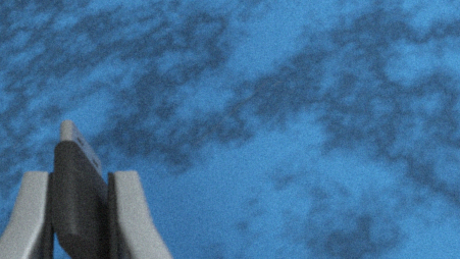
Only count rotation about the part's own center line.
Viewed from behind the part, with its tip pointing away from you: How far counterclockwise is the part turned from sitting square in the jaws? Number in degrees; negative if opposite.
28.3
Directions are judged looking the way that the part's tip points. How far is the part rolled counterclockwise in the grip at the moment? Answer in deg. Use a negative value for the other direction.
28.3
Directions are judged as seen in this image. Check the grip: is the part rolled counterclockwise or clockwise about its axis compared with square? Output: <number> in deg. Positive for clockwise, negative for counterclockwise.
-28.3
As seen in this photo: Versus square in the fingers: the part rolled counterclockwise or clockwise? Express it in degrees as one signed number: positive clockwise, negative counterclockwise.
-28.3
